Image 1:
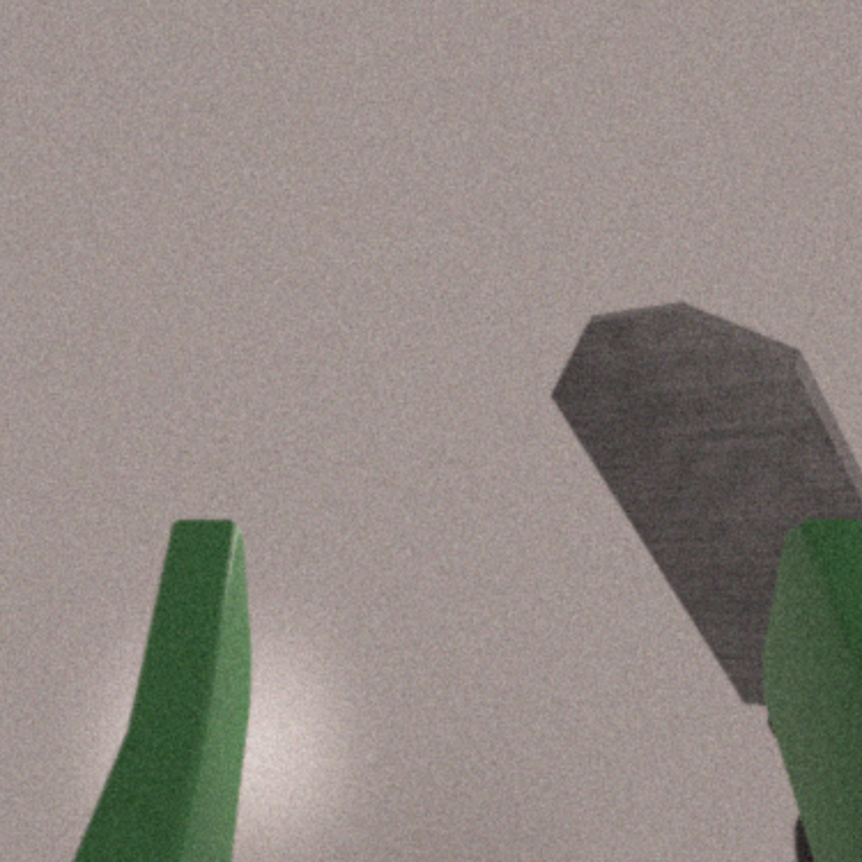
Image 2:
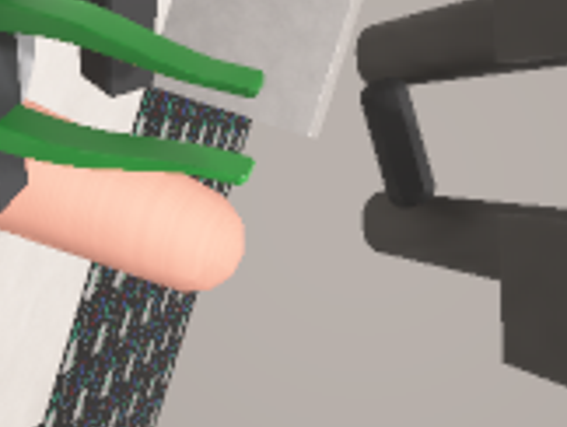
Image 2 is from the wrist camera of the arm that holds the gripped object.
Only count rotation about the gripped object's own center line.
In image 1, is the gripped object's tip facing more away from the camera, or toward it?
toward

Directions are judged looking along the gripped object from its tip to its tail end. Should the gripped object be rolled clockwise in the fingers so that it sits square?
no

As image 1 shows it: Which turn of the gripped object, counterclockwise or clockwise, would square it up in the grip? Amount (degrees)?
13.9 degrees counterclockwise
